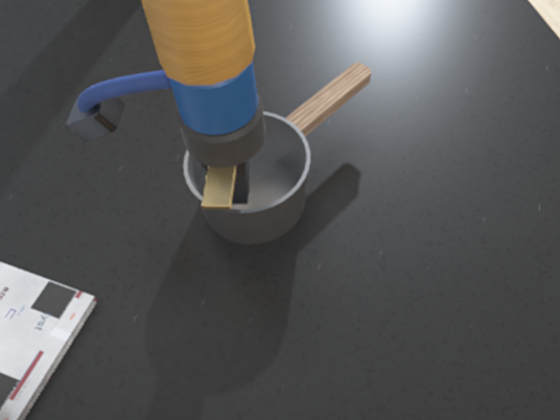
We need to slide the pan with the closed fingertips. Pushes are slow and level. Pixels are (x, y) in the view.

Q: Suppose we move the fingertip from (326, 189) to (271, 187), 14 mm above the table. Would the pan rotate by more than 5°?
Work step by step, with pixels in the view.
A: In the view, it goes mostly left.
The center of mass is at (257, 178). Projected to the push's height, it's at (258, 186).
The push's line passes through the center of mass.
Pushing left, through the center of mass, slides it with almost no turn.
Answer: No.
